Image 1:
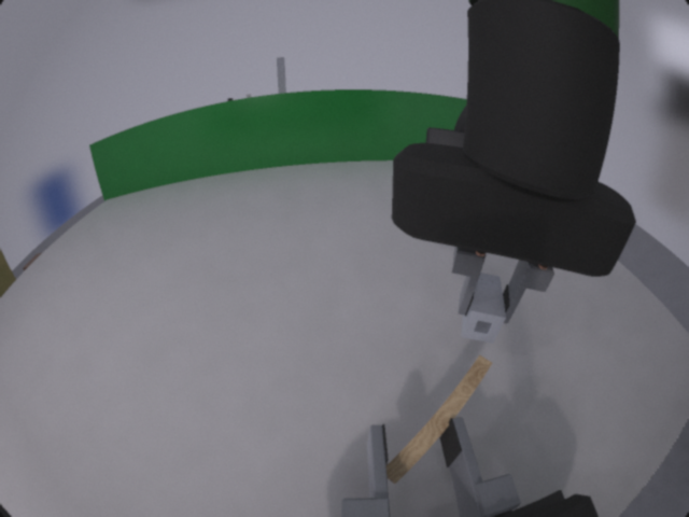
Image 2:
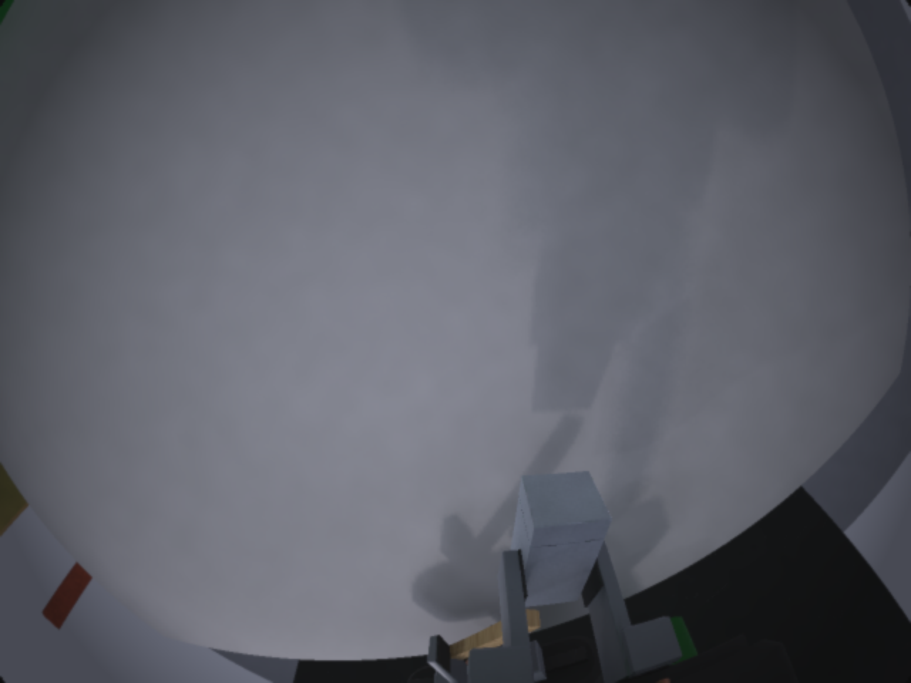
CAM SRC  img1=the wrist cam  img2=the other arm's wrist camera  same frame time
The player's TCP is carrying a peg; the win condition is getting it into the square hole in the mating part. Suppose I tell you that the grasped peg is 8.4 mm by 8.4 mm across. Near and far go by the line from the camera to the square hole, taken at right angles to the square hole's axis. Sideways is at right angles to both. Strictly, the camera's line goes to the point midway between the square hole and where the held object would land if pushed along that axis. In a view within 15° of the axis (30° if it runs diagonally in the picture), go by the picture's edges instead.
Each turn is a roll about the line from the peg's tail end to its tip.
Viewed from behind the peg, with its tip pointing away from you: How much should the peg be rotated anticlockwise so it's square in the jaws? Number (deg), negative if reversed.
-10
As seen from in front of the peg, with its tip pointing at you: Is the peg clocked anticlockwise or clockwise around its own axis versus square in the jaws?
clockwise
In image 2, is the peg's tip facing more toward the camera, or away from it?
toward
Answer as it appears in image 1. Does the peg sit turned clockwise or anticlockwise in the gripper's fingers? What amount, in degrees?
10 degrees anticlockwise
